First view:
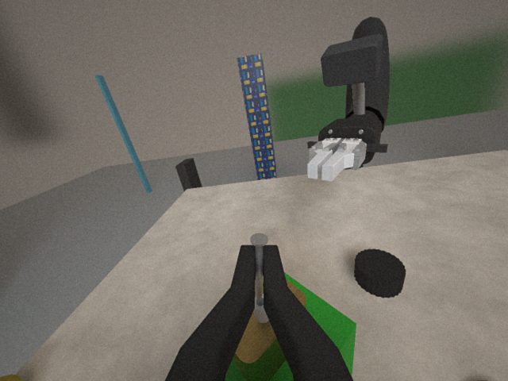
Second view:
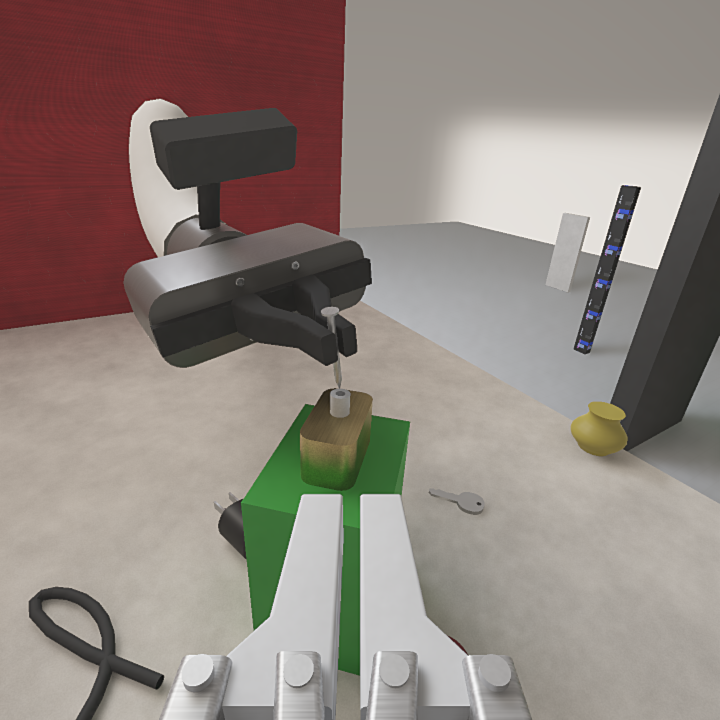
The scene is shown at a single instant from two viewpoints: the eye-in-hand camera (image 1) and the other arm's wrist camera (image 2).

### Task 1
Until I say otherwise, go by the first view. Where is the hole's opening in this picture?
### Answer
(260, 301)
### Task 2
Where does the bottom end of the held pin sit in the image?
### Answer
(259, 301)
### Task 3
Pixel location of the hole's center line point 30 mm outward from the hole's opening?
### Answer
(251, 262)
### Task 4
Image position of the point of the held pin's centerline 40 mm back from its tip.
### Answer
(259, 245)
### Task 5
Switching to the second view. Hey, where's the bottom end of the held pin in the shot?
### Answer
(339, 388)
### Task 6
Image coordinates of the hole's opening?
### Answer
(340, 393)
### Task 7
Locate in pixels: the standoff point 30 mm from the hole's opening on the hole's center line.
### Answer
(342, 339)
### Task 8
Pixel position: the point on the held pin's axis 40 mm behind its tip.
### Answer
(330, 318)
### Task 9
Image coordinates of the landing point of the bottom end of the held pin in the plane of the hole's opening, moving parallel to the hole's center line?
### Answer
(339, 392)
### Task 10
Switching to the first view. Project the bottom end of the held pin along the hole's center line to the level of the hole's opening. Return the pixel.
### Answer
(259, 304)
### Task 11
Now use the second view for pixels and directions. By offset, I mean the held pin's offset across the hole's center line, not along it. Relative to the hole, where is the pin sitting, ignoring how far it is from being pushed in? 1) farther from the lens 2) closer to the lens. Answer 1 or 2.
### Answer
1
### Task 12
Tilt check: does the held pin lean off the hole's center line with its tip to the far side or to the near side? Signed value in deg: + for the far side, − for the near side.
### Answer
+5
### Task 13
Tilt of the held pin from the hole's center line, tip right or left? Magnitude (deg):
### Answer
right, 7°
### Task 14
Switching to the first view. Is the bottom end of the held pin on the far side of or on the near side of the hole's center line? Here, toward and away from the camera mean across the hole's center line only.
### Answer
near side
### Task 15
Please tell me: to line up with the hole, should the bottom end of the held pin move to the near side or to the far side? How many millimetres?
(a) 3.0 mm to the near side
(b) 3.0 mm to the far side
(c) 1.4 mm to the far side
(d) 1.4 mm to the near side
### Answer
c
